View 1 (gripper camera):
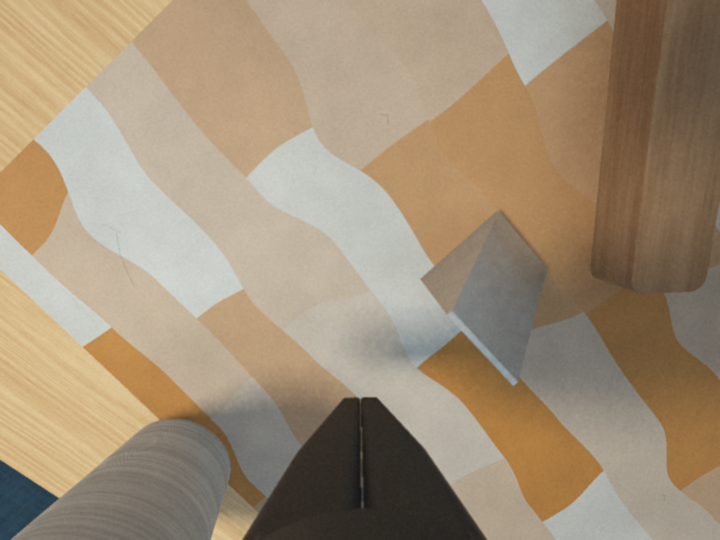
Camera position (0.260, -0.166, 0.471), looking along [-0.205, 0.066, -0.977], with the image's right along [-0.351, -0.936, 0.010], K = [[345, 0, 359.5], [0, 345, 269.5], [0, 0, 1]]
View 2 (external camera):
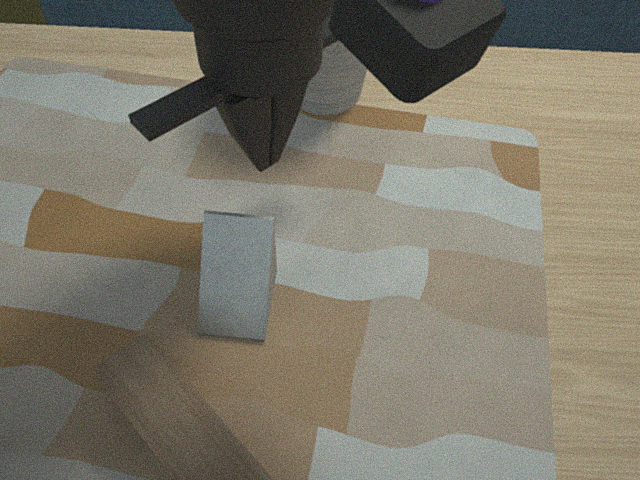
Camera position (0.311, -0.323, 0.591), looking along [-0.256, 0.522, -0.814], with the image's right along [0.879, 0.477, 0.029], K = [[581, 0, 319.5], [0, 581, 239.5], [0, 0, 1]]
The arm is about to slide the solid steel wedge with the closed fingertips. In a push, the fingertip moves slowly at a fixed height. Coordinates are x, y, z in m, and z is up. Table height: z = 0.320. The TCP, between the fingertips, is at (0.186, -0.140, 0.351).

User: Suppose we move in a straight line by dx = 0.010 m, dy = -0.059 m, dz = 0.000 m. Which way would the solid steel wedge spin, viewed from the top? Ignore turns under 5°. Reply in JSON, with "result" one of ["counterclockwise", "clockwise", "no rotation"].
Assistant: {"result": "counterclockwise"}

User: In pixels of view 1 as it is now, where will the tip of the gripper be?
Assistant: (501, 328)

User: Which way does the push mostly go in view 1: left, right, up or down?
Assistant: right

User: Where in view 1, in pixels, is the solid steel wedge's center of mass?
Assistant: (483, 292)

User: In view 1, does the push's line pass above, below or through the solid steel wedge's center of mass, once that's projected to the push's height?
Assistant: Below it

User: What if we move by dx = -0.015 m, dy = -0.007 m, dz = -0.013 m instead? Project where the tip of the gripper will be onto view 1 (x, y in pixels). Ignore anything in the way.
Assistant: (388, 407)
